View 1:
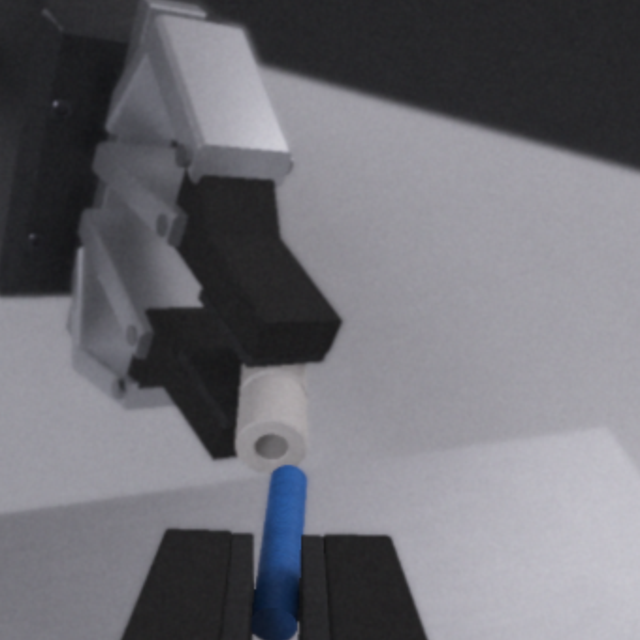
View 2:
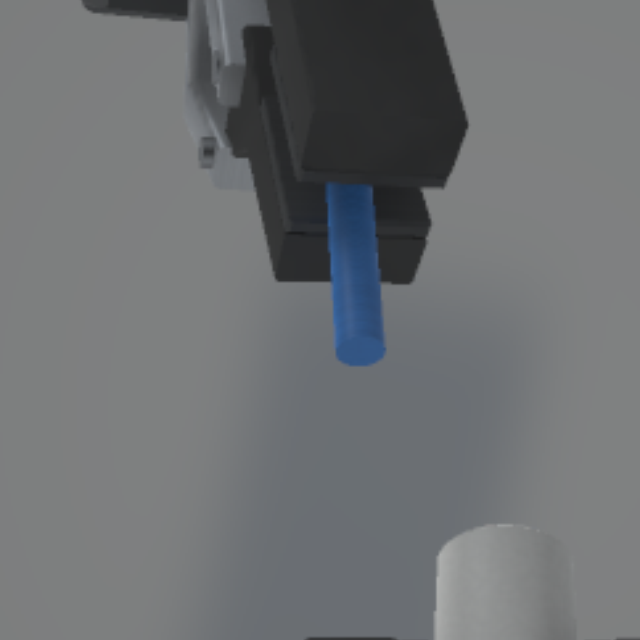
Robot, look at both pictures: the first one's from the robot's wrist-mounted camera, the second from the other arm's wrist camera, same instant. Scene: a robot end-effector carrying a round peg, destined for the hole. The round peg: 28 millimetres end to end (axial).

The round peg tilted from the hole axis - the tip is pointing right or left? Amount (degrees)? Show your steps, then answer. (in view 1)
Tip at (288, 480)
20 mm back along its center line: (278, 578)
If it were straight, that would be at (287, 596)
The difference has a component of 9.6 px left
At about 8.58 px/mm, that's 9.6 / 8.58 = 1.1 mm
Its rear end leans asin(1.1 / 20) = 3° that way, so its tip points right
So: Right, 3°

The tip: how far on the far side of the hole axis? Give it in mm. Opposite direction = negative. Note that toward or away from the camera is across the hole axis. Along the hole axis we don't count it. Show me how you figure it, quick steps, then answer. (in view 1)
View 1: tip at (288, 480), hole at (271, 448)
View 2: tip at (360, 351), hole at (505, 559)
Let g be the gap along the axis, d the offset away from view 1's camera, and s the offset to the right in view 1
s ≈ 2.7 mm
In view 1 it looks 4.3 mm out along the axis: 0.65 g + 0.76 d - 0.01 s = 4.3
In view 2 it looks 21.2 mm out along the axis: 0.85 g - 0.16 d - 0.51 s = 21.2
Solving: g = 23.8 mm, d = -14.7 mm
So: -14.7

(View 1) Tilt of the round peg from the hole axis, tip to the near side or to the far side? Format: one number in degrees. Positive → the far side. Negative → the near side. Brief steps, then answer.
If it were straight, the round peg would be seen about 42° from end-on
It's seen about 34° from end-on
Its rear end leans 42 - 34 = 8° to the near side, so its tip points to the far side
So: 8
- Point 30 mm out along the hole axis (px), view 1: (266, 587)
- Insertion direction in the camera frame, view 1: [0.05, -0.56, 0.83]
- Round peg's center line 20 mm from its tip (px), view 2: (350, 209)
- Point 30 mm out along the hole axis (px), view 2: (504, 320)
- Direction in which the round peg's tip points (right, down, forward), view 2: [0.10, 0.82, -0.56]
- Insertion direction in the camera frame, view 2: [-0.02, 0.77, -0.64]
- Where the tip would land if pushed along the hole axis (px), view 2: (341, 549)
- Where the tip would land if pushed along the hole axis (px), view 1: (289, 378)

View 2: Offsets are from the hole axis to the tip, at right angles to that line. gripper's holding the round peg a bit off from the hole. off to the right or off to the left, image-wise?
to the left

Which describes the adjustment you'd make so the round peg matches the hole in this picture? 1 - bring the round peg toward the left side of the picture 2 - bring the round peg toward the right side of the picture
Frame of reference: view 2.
2
